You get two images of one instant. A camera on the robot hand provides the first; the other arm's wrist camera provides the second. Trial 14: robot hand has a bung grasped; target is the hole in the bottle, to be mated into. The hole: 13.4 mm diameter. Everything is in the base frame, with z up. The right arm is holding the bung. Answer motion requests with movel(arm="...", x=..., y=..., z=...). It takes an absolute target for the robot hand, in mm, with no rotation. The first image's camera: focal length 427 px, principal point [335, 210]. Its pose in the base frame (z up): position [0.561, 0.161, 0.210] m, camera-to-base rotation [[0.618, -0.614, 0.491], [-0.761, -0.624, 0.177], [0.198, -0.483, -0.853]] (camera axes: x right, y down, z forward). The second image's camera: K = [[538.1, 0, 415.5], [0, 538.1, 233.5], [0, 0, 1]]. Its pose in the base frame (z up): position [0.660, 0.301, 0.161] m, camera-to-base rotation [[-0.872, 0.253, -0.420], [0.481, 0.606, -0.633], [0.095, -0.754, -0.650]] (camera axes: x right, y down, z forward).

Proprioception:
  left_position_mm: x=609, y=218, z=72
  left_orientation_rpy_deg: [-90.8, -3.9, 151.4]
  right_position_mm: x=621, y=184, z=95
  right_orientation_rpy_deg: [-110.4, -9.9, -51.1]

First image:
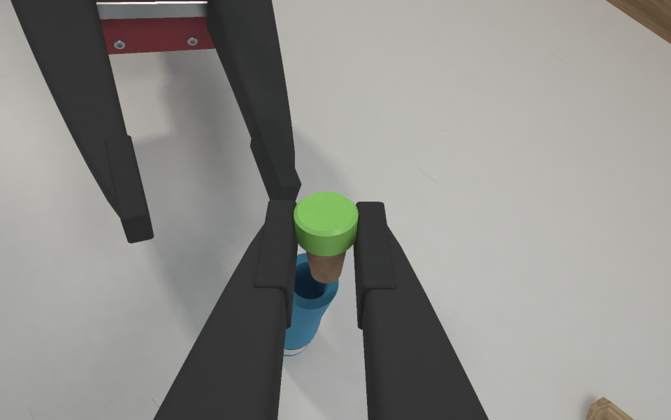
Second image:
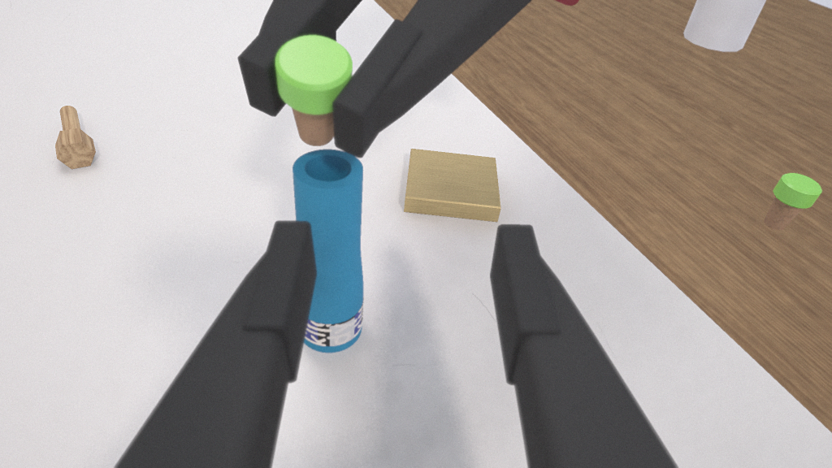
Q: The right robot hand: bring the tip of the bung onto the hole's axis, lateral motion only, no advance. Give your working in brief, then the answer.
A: Now at x=621, y=184, z=95
Move by x=-2, y=3, z=0
x: 621 - 2 = 619
y: 184 + 3 = 187
z: 95 + 0 = 95
Answer: movel(arm="right", x=619, y=187, z=95)

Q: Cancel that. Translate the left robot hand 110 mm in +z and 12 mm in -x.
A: movel(arm="left", x=597, y=218, z=182)
